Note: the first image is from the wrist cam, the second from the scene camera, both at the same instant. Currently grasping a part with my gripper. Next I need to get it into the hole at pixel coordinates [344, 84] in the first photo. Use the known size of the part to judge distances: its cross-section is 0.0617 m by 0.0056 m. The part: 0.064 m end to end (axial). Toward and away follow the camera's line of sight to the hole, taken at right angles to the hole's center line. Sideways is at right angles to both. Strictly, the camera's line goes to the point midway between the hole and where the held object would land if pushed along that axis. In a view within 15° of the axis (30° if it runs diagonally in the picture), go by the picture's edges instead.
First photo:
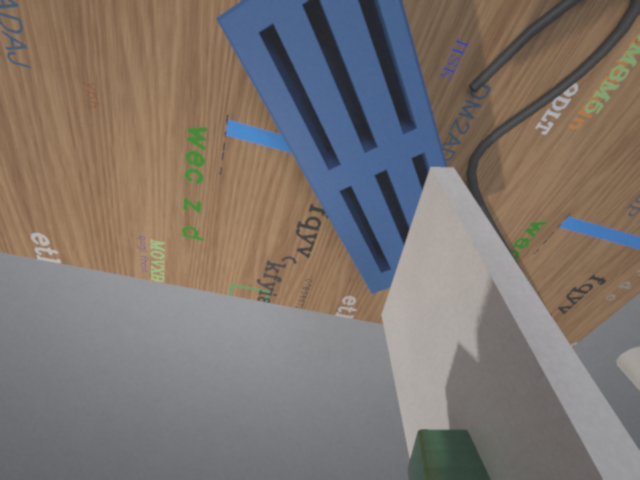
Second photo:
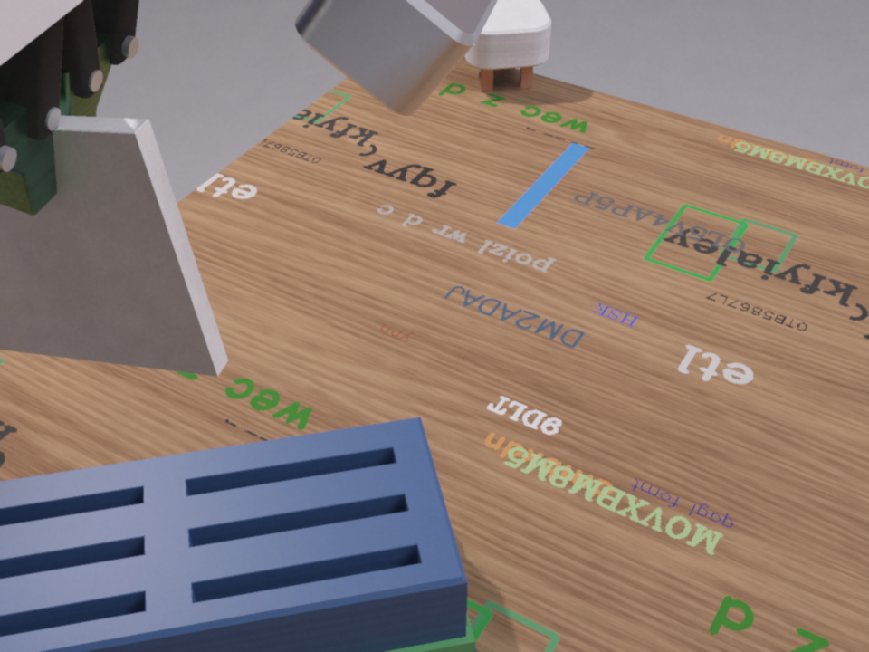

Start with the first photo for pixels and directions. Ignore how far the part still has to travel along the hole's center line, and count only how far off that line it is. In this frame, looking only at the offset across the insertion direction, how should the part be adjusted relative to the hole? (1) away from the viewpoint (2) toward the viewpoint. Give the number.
2

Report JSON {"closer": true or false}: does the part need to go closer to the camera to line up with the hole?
{"closer": true}

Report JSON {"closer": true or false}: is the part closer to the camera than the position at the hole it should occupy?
{"closer": false}

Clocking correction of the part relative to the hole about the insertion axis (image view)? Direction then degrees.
CCW 29 deg

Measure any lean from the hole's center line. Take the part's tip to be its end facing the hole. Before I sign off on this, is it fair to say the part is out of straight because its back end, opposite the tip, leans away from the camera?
Yes

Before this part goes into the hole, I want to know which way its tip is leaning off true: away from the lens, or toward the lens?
Toward the lens

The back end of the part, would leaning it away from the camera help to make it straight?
No

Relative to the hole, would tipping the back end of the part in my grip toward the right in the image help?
Yes

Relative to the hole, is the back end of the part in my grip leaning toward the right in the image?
No
